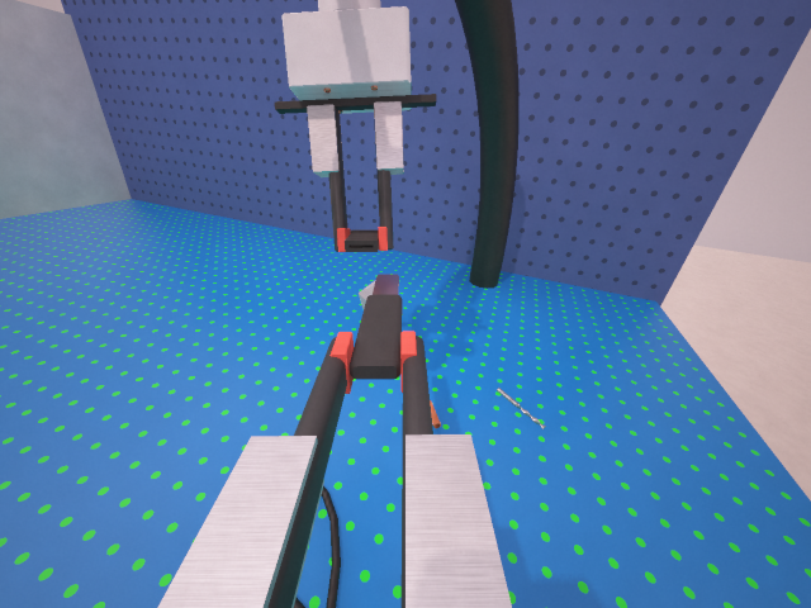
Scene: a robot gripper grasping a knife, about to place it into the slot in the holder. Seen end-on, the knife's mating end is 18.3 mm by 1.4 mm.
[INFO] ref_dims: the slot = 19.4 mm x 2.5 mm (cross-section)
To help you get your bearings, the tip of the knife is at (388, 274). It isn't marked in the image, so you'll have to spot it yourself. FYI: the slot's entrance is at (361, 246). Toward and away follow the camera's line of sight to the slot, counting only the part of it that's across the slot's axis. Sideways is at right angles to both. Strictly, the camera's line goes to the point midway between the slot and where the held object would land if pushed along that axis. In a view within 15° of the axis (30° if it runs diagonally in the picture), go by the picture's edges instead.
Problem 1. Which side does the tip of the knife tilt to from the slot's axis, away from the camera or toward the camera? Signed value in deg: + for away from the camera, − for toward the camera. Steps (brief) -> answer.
If it were straight, the knife would be seen about 19° from end-on
It's seen about 20° from end-on
Its tail end leans 20 - 19 = 1° away from the camera, so its tip points toward the camera
Answer: -1
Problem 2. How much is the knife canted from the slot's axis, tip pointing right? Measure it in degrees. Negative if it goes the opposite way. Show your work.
Tip at (388, 274)
50 mm back along its center line: (384, 299)
If it were straight, that would be at (383, 298)
The difference has a component of 1.9 px right
At about 1.47 px/mm, that's 1.9 / 1.47 = 1.3 mm
Its tail end leans asin(1.3 / 50) = 1° that way, so its tip points left
Answer: -1
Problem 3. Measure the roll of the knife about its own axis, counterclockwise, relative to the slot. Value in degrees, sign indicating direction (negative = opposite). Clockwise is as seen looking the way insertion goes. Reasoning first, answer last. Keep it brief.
Across its tip, its midline runs from (378, 274) to (397, 274)
Matched to the slot, that would run from (378, 274) to (397, 274)
So it's rolled about 0°
Answer: 0
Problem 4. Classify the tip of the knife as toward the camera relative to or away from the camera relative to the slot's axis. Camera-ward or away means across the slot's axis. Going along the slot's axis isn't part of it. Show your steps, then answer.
Tip at (388, 274), slot at (361, 246)
Gap along the axis ≈ 0.3 mm
Pushed straight in, it lands at (388, 274)
Its miss has a component of 16.3 px away from the camera
Scale that way ≈ 1.18 px/mm
Offset = 16.3 / 1.18 = 13.8 mm
Answer: Away
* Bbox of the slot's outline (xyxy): [348, 244, 373, 248]
